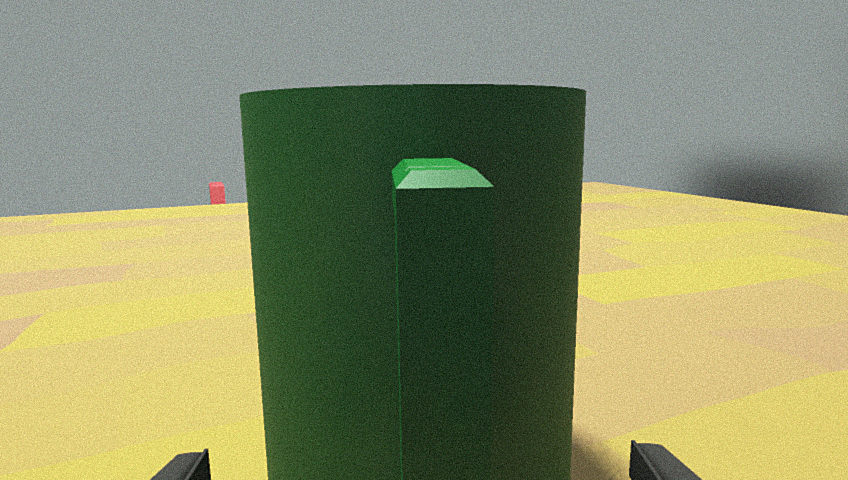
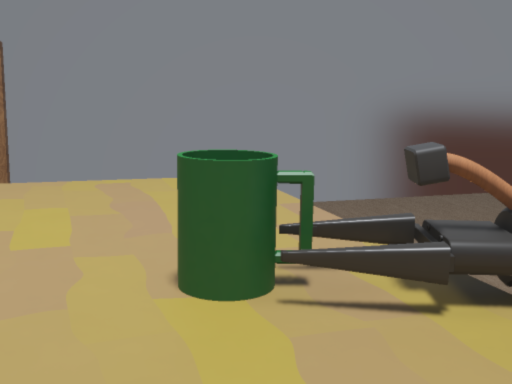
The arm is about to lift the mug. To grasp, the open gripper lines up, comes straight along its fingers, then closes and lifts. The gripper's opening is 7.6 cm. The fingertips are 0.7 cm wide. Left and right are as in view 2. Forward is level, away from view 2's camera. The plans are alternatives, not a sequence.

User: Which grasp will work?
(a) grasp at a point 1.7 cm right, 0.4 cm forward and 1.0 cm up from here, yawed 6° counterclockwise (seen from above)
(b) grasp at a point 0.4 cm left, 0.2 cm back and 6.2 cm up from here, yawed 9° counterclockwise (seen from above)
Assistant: (a)
